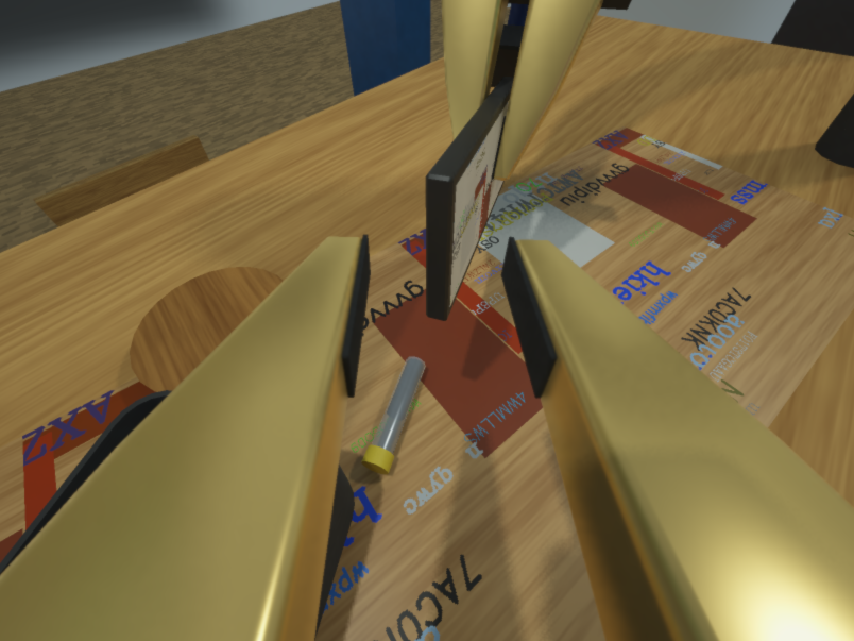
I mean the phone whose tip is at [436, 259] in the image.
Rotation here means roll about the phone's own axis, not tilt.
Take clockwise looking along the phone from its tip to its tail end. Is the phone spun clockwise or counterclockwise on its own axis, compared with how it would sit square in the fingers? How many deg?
Counterclockwise, 2°

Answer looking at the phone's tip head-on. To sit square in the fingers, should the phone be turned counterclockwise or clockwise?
Clockwise
